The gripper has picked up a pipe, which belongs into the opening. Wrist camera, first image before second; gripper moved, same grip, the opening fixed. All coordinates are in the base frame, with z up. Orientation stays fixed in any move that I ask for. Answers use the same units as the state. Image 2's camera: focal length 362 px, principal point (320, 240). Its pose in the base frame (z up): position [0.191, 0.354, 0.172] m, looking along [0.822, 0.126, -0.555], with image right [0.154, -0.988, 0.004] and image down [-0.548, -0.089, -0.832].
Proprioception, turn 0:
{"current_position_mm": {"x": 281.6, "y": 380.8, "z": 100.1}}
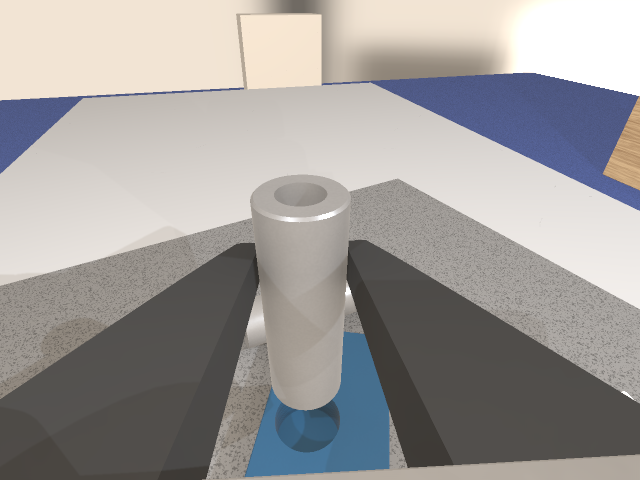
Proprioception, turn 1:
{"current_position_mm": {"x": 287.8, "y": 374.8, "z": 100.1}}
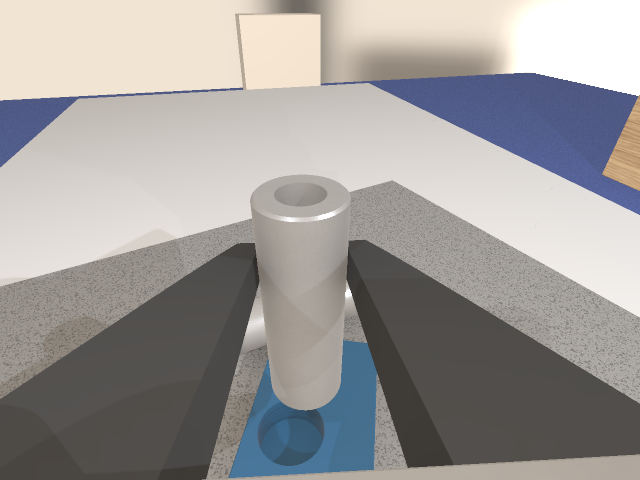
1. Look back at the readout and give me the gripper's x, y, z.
{"x": 287.8, "y": 374.8, "z": 100.1}
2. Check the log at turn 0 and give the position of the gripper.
{"x": 281.6, "y": 380.8, "z": 100.1}
